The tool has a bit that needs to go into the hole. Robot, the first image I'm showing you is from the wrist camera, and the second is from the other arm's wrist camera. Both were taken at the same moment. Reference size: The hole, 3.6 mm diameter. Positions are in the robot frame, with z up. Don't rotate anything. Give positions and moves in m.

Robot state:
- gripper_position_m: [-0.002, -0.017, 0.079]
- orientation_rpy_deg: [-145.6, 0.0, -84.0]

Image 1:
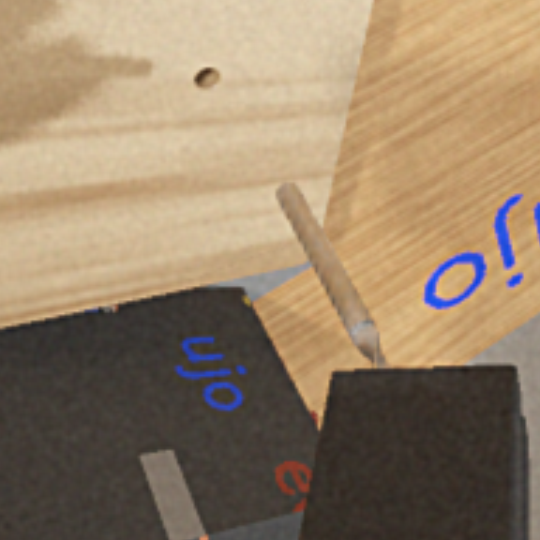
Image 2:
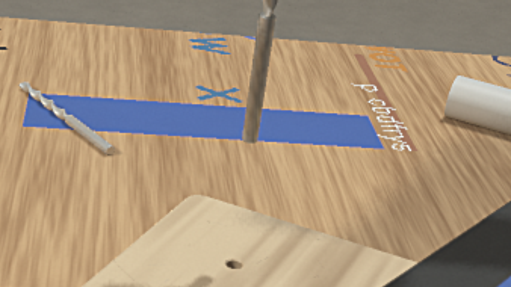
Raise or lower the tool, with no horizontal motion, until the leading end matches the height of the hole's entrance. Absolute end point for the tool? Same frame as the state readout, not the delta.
[-0.002, -0.017, 0.052]
